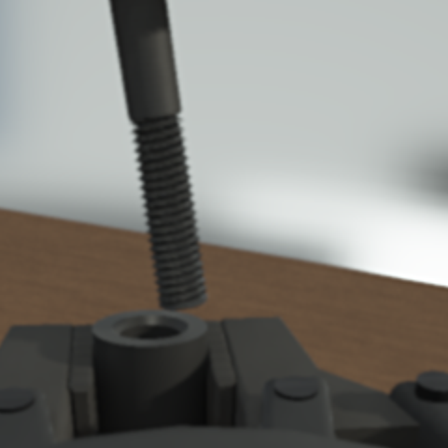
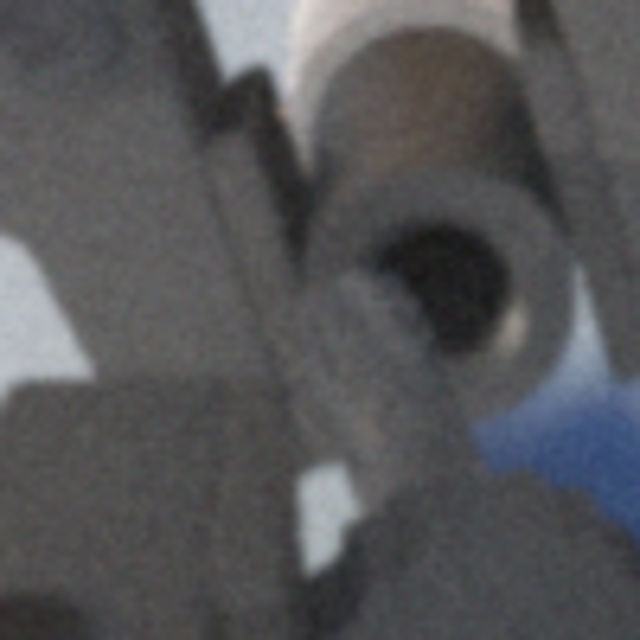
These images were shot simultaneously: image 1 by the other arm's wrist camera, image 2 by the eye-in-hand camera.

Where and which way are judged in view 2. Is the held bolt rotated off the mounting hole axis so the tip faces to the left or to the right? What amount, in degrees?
8 degrees left
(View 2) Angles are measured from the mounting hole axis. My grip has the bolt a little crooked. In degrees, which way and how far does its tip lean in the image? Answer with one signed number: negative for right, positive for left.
8°
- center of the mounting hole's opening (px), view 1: (150, 326)
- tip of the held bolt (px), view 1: (183, 303)
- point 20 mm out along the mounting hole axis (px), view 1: (144, 149)
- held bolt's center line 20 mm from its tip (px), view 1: (156, 120)
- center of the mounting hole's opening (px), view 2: (442, 300)
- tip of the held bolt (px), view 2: (359, 324)
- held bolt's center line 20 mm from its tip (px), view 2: (421, 485)
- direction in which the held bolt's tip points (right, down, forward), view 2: [-0.23, -0.49, 0.84]
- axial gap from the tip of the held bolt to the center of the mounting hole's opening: 3.1 mm
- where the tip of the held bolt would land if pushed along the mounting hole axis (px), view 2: (359, 301)
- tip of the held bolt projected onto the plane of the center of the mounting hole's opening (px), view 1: (183, 328)
